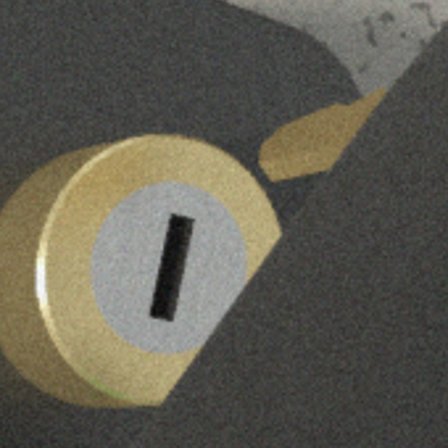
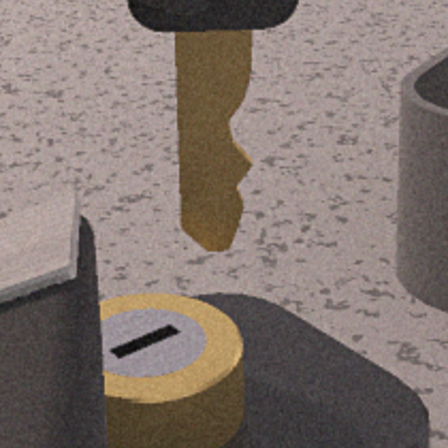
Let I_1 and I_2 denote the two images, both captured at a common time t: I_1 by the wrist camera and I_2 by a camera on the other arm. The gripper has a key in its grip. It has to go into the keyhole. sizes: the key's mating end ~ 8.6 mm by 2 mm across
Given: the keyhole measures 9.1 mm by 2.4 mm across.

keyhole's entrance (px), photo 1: (171, 267)
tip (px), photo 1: (277, 145)
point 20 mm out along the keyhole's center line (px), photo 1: (313, 249)
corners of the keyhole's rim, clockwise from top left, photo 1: (170, 212), (194, 218), (173, 322), (147, 317)
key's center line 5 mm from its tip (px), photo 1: (313, 137)
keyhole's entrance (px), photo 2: (145, 341)
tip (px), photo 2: (217, 247)
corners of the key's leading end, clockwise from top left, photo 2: (206, 243), (228, 243), (228, 251), (207, 251)
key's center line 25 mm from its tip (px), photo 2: (213, 47)
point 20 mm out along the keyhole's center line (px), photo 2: (134, 190)
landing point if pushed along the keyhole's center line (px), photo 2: (220, 318)
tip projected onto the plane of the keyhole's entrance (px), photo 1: (212, 157)
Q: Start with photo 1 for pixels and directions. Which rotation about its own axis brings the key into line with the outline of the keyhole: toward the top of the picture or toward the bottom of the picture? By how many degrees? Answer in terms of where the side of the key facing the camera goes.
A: down, 37°
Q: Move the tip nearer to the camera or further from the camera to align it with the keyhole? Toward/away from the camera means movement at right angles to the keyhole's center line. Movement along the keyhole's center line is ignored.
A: nearer
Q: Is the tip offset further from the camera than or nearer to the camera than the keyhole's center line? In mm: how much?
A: further, 5.2 mm
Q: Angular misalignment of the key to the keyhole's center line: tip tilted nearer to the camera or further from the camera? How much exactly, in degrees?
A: 0°
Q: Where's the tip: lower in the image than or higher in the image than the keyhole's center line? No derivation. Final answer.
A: higher
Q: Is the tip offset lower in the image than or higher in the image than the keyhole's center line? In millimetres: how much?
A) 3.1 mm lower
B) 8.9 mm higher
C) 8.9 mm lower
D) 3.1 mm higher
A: B
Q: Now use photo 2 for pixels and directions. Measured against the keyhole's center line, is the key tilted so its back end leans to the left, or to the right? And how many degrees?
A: right, 1°
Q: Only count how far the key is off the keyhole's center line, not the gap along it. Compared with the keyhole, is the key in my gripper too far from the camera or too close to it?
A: It's too far from the camera.
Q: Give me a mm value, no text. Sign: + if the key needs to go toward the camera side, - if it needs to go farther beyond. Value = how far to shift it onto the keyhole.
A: 4.5
